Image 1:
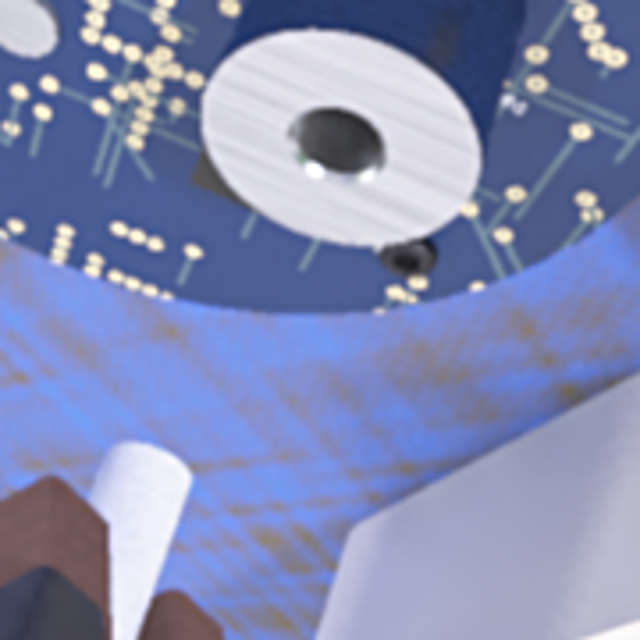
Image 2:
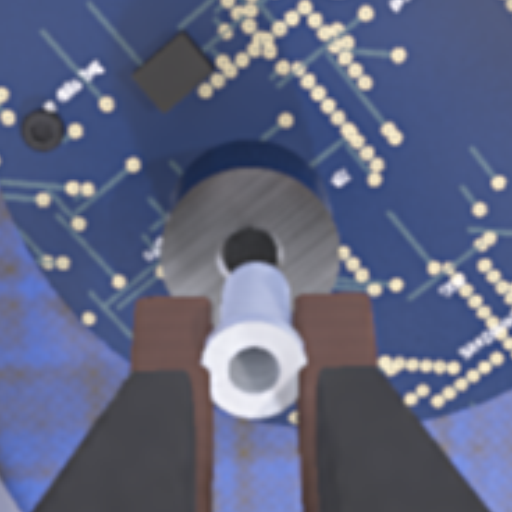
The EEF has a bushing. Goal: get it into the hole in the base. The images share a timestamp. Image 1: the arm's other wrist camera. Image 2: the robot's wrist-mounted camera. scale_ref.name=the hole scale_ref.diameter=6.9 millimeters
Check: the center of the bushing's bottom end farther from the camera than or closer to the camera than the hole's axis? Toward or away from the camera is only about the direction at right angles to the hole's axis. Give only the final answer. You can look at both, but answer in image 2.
closer
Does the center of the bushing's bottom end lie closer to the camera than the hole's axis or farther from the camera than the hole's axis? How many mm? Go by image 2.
closer, 5.8 mm
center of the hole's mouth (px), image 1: (336, 146)
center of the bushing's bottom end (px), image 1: (148, 468)
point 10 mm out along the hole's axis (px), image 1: (300, 244)
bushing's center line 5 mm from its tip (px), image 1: (125, 529)
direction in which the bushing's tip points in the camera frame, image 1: [0.31, -0.84, 0.44]
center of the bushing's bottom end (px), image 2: (256, 294)
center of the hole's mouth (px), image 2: (250, 256)
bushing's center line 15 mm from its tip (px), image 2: (254, 359)
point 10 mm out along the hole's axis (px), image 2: (250, 283)
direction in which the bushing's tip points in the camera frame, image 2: [0.01, -0.35, 0.94]
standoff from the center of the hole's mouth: 29.7 mm
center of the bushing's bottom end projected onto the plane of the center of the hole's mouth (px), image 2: (253, 208)
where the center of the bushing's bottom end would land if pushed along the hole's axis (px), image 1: (271, 160)
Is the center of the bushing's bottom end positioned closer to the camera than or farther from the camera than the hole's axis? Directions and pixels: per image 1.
farther
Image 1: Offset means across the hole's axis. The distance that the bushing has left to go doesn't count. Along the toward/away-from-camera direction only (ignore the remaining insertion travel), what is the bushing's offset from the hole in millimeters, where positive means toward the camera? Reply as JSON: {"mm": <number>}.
{"mm": -4.0}
